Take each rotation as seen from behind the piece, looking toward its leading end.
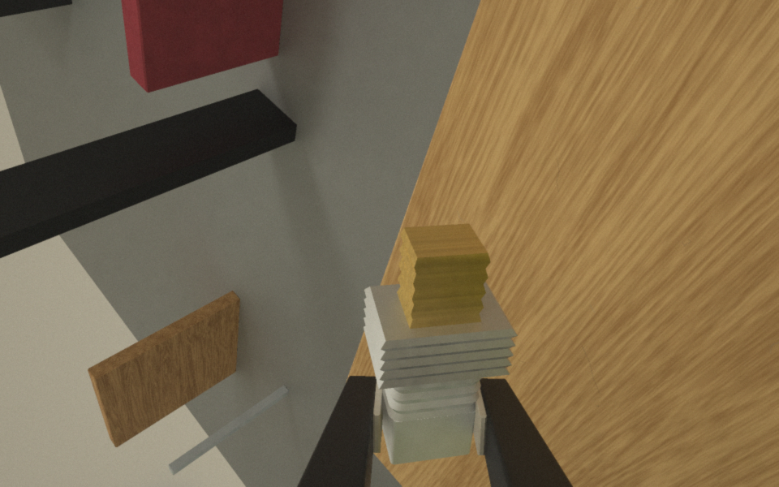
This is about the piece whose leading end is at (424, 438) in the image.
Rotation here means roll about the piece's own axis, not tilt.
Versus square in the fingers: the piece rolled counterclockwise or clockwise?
counterclockwise

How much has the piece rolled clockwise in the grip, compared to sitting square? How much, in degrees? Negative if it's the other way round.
-12.8

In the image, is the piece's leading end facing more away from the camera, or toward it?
away
